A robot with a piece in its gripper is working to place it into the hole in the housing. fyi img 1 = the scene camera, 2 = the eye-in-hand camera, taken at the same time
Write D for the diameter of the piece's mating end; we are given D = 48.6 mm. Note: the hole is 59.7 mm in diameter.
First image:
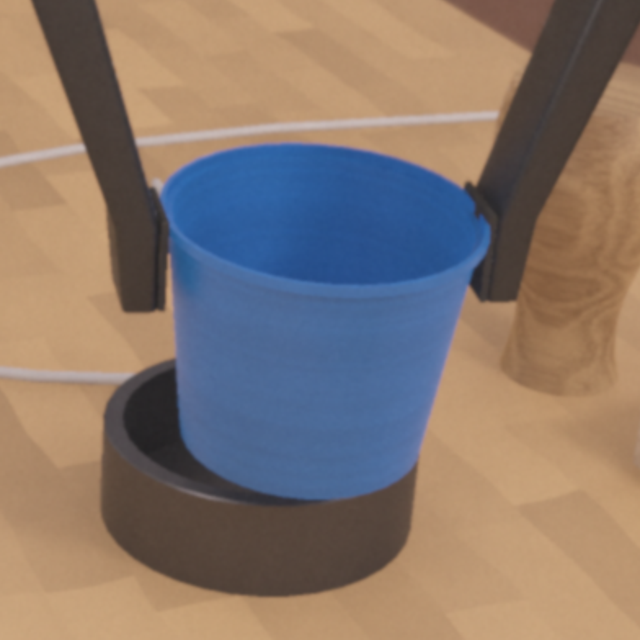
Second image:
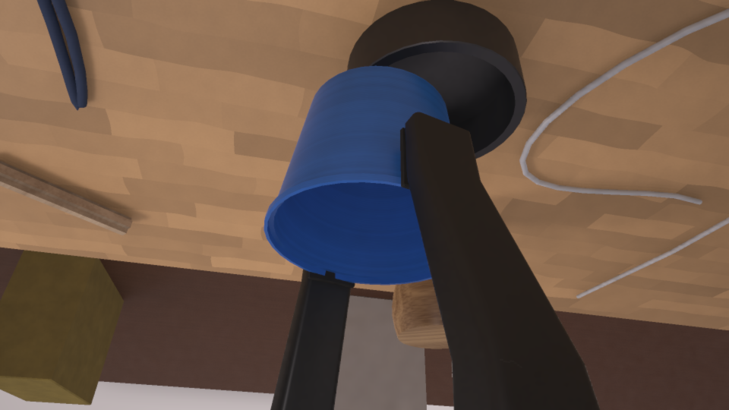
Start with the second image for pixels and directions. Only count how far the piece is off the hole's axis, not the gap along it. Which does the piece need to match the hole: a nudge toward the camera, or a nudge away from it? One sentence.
It needs a nudge away from the camera.

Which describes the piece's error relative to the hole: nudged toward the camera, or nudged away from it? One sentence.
It's nudged toward the camera.

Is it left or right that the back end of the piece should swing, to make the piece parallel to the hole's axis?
right

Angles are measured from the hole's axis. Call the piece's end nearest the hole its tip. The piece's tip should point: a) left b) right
a

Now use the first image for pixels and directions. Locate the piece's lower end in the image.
(300, 431)

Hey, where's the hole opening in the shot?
(262, 421)

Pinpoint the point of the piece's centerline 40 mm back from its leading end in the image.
(319, 254)

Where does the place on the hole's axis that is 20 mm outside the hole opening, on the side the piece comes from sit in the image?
(268, 337)

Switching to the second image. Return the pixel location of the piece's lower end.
(378, 120)

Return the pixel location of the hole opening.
(433, 115)

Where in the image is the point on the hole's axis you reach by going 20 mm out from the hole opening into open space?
(436, 157)

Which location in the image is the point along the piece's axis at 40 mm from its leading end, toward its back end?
(371, 215)

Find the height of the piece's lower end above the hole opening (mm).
10 mm

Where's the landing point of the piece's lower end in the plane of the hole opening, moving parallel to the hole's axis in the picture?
(378, 100)

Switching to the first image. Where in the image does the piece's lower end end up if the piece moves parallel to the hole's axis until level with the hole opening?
(297, 473)

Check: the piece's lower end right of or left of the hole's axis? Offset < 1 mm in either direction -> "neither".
right
